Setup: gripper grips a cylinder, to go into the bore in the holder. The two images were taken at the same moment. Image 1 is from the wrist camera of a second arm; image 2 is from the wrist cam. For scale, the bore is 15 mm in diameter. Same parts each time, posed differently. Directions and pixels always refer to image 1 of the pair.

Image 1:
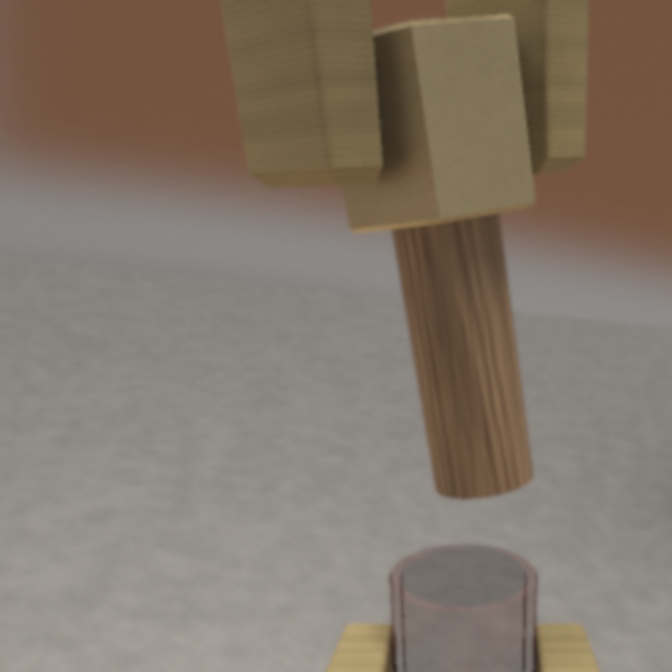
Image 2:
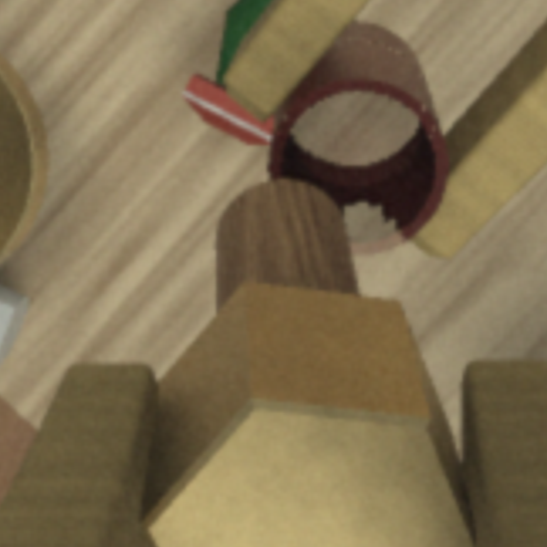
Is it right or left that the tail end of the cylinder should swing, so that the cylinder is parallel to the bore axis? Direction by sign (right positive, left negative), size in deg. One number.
8
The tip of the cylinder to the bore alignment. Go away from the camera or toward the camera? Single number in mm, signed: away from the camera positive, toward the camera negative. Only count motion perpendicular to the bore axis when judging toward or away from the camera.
-8.3
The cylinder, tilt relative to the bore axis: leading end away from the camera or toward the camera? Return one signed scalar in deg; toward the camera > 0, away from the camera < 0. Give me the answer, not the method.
3
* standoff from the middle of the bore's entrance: 8.7 mm

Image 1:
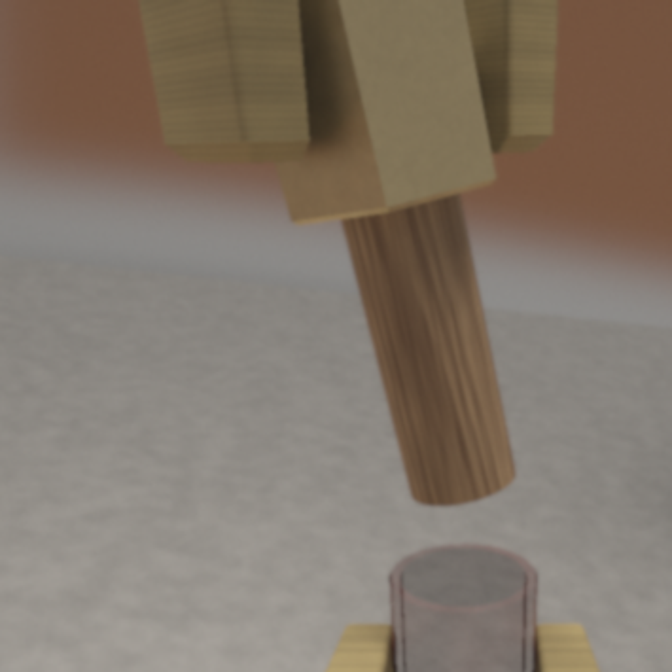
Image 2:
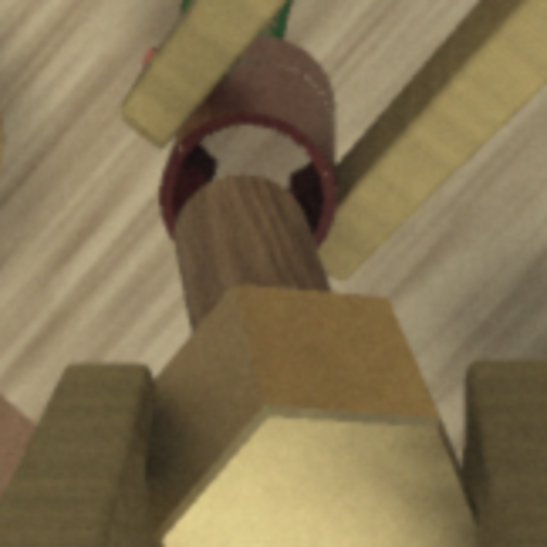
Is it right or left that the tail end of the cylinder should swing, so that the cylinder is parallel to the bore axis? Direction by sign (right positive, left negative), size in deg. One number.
11
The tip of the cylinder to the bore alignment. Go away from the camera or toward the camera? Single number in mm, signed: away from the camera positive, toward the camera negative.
0.0
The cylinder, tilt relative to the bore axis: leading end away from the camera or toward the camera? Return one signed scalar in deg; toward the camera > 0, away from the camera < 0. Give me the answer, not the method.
-1
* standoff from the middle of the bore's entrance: 11.9 mm

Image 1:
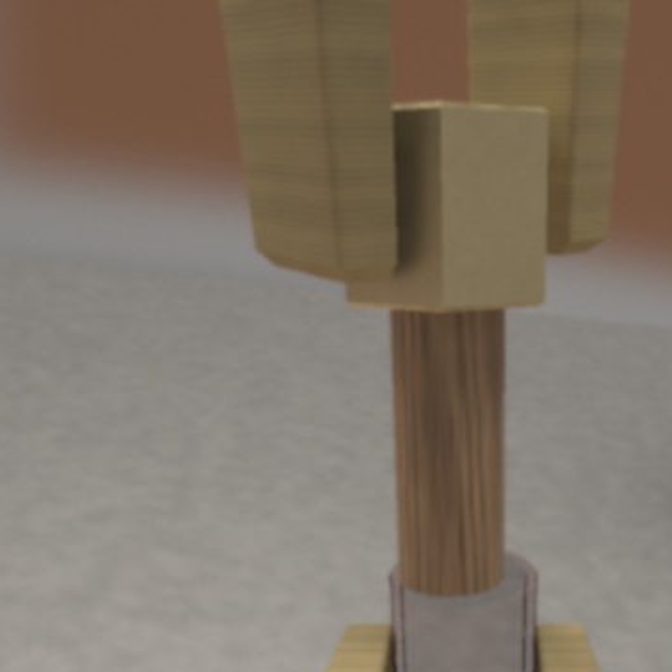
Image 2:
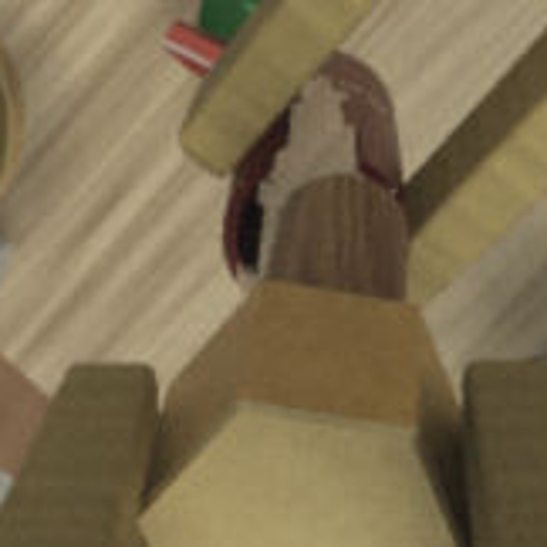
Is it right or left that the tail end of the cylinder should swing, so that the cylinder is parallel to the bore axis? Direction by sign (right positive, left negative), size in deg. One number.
0
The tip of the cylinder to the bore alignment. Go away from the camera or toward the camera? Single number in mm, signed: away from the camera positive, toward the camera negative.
2.0
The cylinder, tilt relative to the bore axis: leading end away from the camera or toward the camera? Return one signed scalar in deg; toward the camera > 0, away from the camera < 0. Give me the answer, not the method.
5
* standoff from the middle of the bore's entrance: 1.0 mm

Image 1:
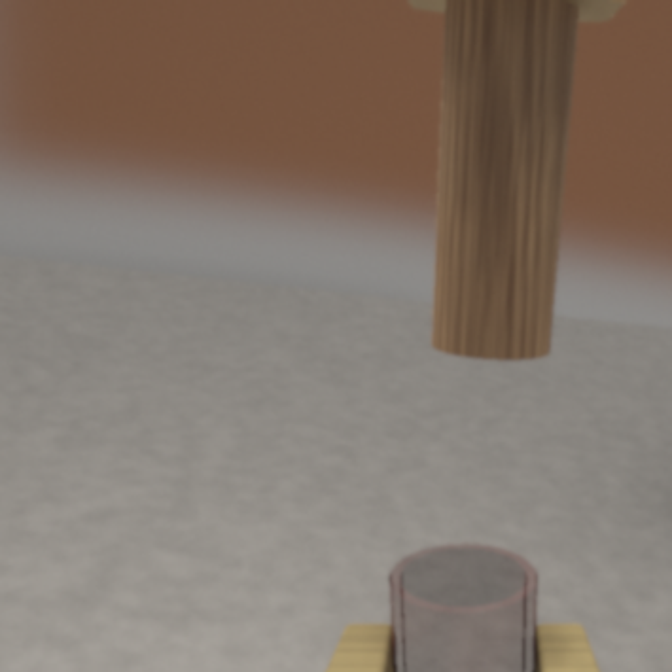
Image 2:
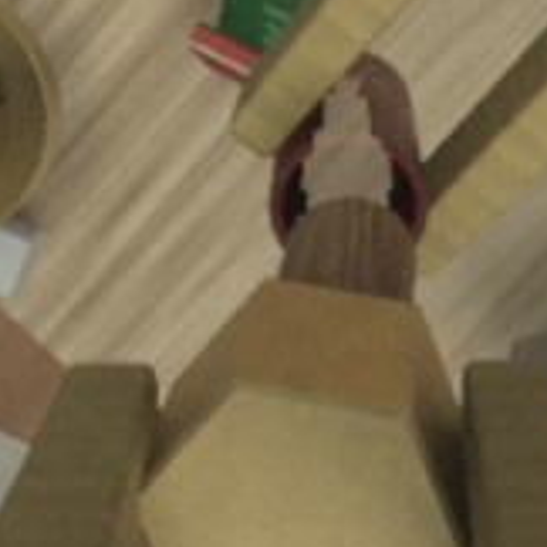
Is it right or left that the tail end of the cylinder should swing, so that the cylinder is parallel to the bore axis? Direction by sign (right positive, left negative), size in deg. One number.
-3
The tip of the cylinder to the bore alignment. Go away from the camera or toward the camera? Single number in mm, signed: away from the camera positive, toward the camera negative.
3.6
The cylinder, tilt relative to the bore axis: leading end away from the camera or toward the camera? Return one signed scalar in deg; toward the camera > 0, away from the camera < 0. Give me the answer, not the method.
3
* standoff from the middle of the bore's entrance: 28.3 mm
